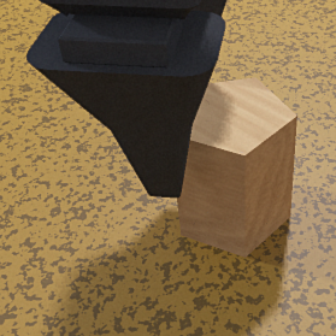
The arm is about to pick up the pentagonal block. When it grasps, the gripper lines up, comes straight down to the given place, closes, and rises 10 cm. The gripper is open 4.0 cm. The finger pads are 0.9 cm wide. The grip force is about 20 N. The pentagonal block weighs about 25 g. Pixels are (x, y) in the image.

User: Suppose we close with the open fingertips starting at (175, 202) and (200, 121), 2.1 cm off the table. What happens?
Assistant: It's held firmly, and lifts cleanly.
